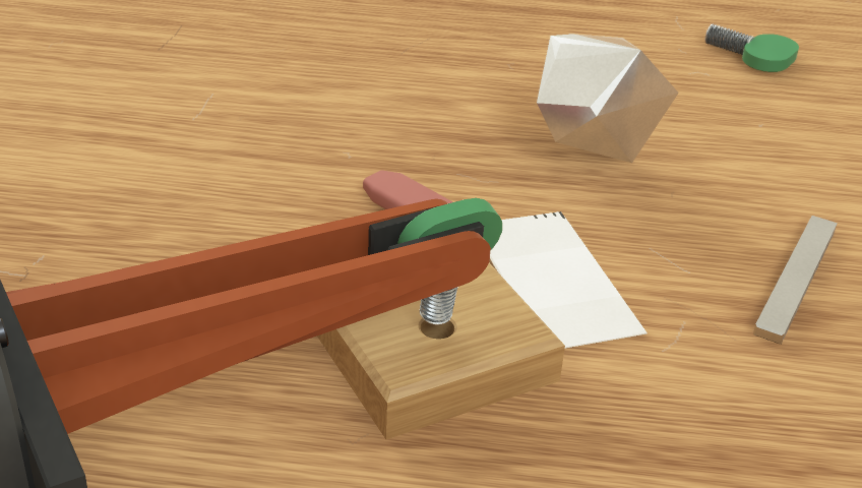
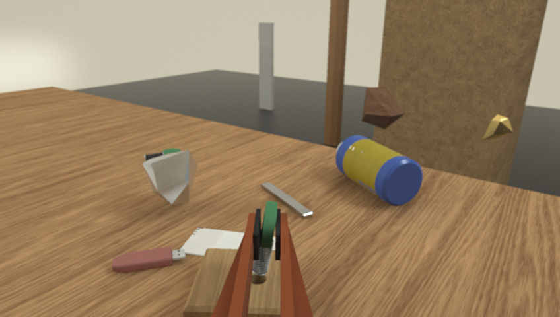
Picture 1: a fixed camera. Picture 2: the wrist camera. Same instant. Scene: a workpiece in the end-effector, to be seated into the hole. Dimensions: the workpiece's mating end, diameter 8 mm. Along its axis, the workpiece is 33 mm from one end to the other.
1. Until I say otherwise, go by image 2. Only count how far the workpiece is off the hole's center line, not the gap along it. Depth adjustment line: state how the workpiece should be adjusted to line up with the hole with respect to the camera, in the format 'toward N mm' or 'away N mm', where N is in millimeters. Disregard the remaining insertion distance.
away 1.4 mm

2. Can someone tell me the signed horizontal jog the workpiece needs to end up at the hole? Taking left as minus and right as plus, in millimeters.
-0.7 mm

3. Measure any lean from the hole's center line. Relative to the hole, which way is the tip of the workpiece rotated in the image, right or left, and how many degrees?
Left, 10 degrees

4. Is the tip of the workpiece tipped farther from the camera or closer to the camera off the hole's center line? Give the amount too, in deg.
Farther, 1°

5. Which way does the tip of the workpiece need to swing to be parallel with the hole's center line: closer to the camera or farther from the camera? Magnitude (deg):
Closer, 1°
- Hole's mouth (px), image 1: (437, 326)
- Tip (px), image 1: (435, 312)
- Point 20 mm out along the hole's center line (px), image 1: (441, 258)
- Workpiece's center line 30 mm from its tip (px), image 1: (453, 220)
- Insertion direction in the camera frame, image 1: [-0.05, 0.81, 0.58]
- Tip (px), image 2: (259, 270)
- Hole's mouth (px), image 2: (257, 278)
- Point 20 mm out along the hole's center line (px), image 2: (257, 241)
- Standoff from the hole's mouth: 5.2 mm
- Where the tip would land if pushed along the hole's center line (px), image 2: (259, 279)
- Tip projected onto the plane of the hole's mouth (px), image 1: (434, 329)

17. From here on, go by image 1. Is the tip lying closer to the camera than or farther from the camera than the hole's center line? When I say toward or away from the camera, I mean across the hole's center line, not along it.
Closer

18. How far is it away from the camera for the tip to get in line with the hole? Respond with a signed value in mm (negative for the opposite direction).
+1.4
